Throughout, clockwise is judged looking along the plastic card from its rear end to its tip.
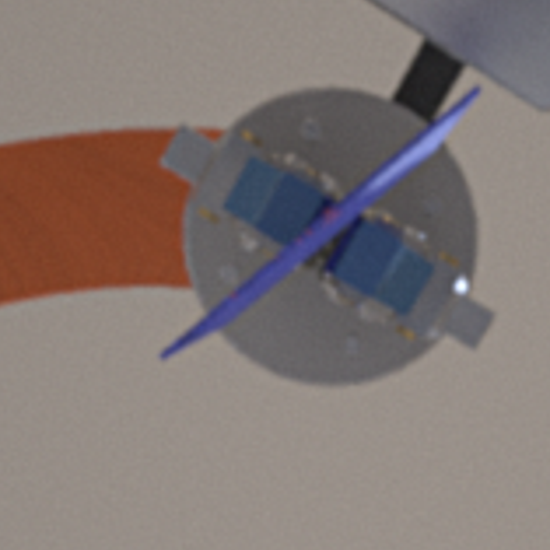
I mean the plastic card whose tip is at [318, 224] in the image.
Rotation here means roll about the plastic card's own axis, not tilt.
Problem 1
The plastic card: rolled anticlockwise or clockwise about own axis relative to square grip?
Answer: Anticlockwise
